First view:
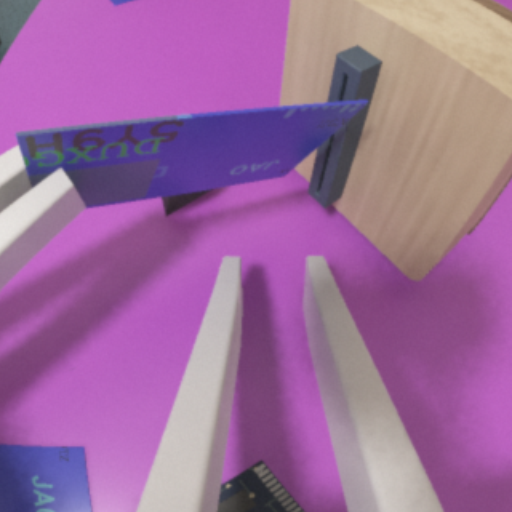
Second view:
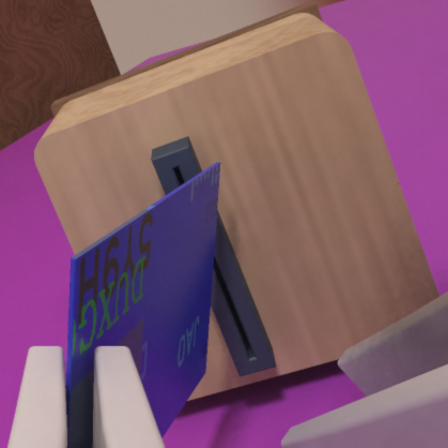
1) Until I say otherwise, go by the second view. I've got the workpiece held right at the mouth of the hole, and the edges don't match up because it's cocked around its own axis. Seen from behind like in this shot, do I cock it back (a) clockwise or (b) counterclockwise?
b

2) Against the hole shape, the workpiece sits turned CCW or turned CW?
CW

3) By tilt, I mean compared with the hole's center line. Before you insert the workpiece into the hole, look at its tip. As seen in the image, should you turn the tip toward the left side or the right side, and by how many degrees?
The left side, 16 degrees

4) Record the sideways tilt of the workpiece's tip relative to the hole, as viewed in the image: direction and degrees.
Right, 16°

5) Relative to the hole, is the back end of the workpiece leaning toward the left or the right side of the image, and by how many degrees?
Toward the left side, 16 degrees

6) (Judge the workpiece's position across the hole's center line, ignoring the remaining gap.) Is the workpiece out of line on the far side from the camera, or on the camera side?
On the camera side, 0.8 mm.

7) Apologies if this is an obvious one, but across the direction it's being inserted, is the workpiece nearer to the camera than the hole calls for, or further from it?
nearer

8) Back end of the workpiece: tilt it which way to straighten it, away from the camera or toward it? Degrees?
Away from the camera, 8°

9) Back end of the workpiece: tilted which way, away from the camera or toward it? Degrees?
Toward the camera, 8°

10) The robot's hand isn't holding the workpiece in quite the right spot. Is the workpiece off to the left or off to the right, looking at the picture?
It's off to the left.
